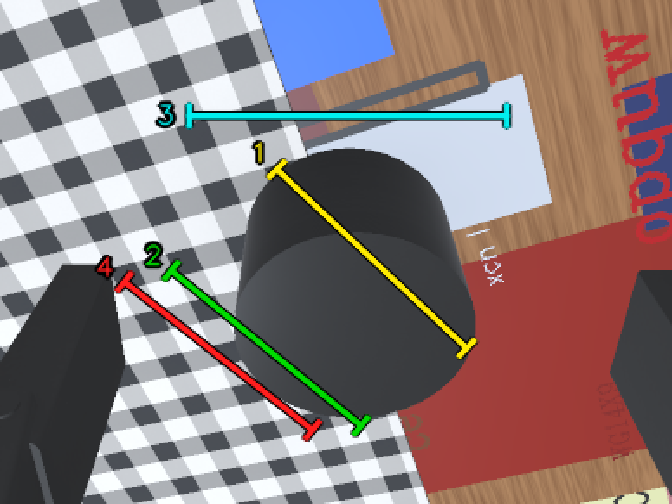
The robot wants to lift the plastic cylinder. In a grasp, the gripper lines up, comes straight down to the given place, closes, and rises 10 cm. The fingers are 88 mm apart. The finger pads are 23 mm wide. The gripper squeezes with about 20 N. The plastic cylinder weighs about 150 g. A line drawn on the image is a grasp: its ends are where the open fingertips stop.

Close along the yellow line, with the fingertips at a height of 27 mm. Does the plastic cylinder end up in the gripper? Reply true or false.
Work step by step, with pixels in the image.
Open fingertips: (276, 169) and (466, 348)
Way in: clear.
The fingers overlap it by 21 mm from their tips.
Width at the pads: 66 mm
Once gripped, the pads press on it head-on.
Weight: about 150 g
Center of mass: (349, 280), 11 mm horizontally from the middle of where it's gripped
The pads can hold that.
Answer: true
